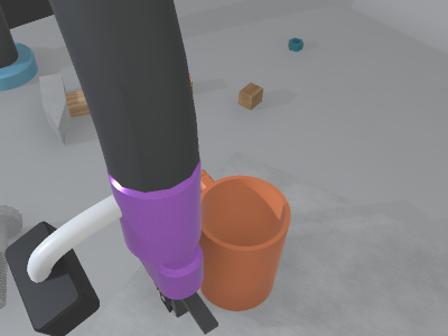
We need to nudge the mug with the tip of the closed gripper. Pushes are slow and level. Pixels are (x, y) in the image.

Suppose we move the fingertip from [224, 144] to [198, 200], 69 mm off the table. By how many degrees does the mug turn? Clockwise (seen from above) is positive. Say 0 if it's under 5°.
-29

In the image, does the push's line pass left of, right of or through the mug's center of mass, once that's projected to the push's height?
Left of it

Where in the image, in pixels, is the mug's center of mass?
[233, 244]

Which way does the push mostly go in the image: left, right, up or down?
down
